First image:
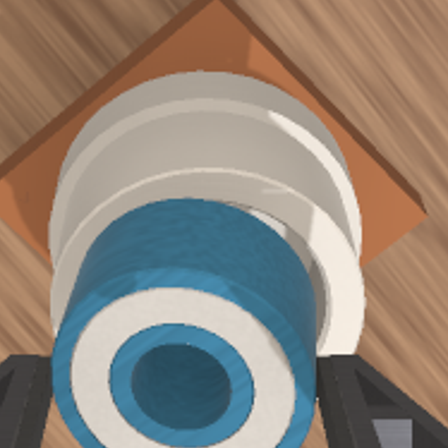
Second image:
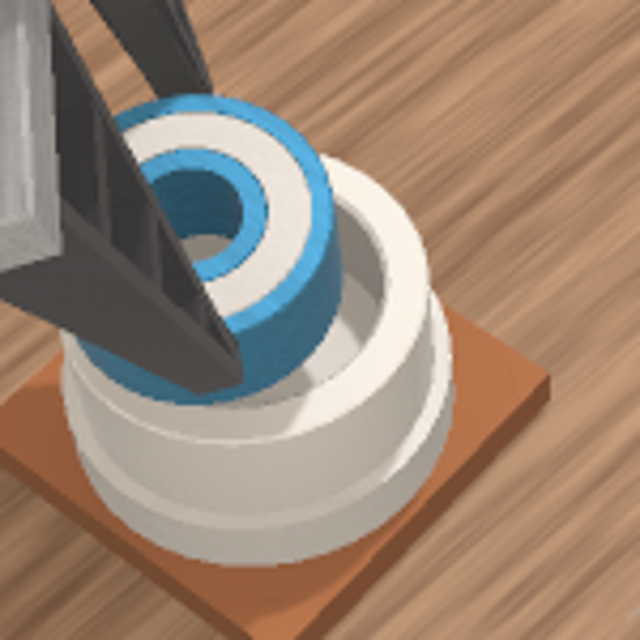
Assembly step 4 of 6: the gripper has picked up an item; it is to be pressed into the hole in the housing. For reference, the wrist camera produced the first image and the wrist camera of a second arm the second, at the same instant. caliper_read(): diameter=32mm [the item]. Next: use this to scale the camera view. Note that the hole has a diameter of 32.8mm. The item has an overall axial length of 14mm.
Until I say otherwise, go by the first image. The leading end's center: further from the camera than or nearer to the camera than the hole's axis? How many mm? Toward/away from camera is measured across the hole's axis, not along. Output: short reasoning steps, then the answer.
The first image: leading end at [194, 306], hole at [207, 310]
The second image: leading end at [203, 280], hole at [243, 286]
Let g be the gap along the axis, d the offset away from the first image's camera, and s the offset to the right in the first image
s ≈ -1.7 mm
In the first image it looks -0.5 mm out along the axis: 0.62 g + 0.78 d + 0.01 s = -0.5
In the second image it looks -4.3 mm across the axis (right is positive): 1.0 d + 0.04 s = -4.3
Solving: g = 4.5 mm, d = -4.2 mm
Final answer: Nearer, 4.2 mm
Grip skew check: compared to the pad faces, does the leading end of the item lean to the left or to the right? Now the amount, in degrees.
Right, 7°
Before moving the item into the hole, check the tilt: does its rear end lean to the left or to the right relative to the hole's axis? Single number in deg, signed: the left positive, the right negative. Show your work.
Leading end at [194, 306]
10 mm back along its center line: [185, 360]
If it were straight, that would be at [195, 361]
The difference has a component of 10.0 px to the left
At about 8.14 px/mm, that's 10.0 / 8.14 = 1.2 mm
Its rear end leans asin(1.2 / 10) = 7° that way, so its leading end points to the right
Final answer: 7
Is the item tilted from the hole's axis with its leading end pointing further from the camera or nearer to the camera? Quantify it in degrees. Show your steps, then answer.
If it were straight, the item would be seen about 38° from end-on
It's seen about 38° from end-on
Its rear end leans 38 - 38 = 0°
Final answer: 0°
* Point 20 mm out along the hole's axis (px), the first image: [211, 425]
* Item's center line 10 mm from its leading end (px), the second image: [193, 236]
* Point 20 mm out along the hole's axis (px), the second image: [223, 178]
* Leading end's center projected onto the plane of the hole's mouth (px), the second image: [208, 303]
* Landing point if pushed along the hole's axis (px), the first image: [194, 283]
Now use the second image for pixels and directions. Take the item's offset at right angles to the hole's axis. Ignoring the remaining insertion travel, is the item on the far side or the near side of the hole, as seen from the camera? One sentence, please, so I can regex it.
It is on the near side.
